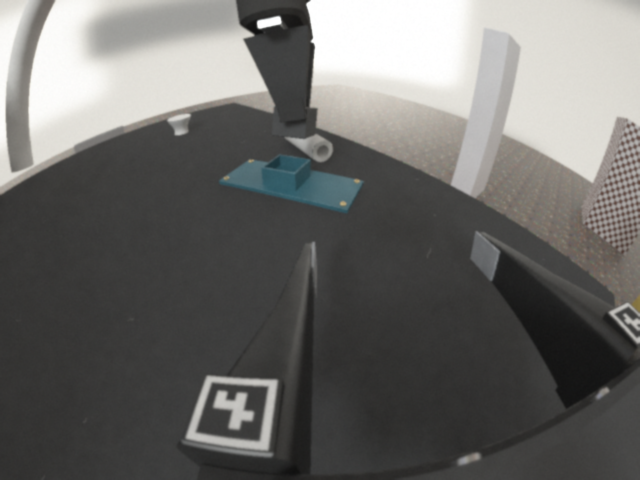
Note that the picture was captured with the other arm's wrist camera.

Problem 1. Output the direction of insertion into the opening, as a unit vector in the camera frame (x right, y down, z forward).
[-0.02, 0.76, 0.64]
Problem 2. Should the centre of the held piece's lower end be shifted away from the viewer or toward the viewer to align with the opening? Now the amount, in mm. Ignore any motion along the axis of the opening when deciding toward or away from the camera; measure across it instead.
Can't tell exactly from this view: probably between 4.0 mm toward and 6.0 mm away. I'd look again from closer, or from another side.
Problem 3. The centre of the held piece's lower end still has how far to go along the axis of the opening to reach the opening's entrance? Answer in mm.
28.3 mm
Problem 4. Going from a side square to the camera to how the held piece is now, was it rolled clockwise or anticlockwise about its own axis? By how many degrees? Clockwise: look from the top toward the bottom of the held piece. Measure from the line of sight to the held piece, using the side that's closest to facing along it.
Clockwise, 20.9°
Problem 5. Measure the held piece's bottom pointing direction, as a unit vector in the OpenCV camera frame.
[-0.08, 0.86, 0.51]
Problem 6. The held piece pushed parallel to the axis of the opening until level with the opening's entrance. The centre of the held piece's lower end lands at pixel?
(294, 164)
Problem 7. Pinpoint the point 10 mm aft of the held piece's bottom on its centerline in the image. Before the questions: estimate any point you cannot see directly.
(295, 124)
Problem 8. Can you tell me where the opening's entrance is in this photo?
(286, 163)
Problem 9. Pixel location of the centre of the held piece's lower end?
(294, 135)
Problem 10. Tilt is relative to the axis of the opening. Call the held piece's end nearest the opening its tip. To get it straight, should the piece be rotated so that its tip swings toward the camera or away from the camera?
Away from the camera
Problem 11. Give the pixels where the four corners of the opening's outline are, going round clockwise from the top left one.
(263, 167), (279, 155), (308, 159), (294, 172)
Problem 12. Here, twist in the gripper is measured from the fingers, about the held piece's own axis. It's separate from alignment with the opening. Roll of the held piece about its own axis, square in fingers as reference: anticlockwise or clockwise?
Clockwise
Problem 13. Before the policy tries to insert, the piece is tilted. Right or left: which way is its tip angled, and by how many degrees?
Left, 4.5 degrees
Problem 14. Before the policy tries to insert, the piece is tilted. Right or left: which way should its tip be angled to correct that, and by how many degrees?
Right, 4.5 degrees
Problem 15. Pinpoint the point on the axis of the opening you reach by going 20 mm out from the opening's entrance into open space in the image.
(286, 143)
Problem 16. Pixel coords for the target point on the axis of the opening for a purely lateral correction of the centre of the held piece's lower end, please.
(285, 134)
